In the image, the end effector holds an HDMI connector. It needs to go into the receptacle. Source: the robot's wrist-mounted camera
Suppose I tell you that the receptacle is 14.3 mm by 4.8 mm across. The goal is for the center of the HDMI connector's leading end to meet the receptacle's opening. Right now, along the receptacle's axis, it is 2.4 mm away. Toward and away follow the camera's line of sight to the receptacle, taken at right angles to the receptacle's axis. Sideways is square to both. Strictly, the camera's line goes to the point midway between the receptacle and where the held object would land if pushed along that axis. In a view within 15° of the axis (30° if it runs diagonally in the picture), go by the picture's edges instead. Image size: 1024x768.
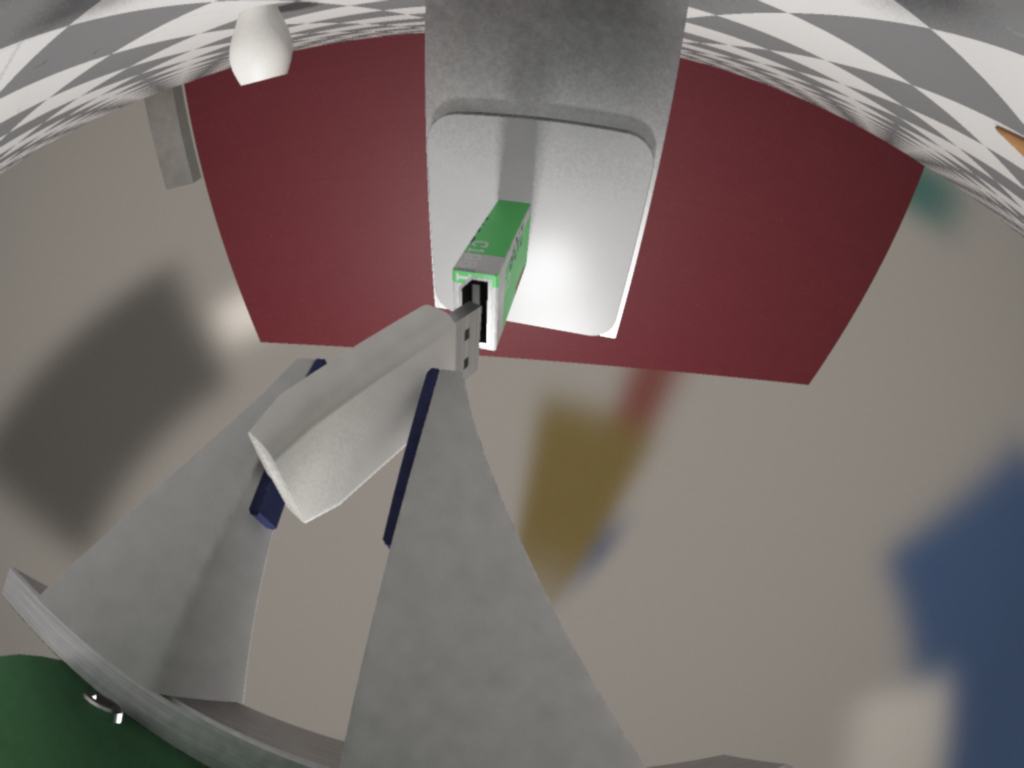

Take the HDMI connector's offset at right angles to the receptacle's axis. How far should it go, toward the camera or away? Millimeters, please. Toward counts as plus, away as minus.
+3.2 mm

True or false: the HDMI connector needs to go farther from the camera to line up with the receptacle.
False

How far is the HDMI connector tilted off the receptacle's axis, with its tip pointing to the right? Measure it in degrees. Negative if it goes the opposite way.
22

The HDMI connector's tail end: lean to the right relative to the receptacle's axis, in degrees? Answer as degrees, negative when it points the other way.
-22

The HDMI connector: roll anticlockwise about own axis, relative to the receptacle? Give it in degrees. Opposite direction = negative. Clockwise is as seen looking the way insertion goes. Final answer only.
1

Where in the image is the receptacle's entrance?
(474, 312)

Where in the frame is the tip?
(470, 334)

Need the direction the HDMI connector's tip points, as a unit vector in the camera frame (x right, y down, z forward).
[0.52, -0.51, 0.69]

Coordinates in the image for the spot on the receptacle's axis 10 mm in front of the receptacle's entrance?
(458, 347)

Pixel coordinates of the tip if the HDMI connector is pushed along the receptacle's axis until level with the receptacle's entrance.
(474, 326)

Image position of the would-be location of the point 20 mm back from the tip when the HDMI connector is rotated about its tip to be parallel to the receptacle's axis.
(435, 416)

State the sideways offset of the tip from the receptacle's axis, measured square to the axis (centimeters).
0.34 cm
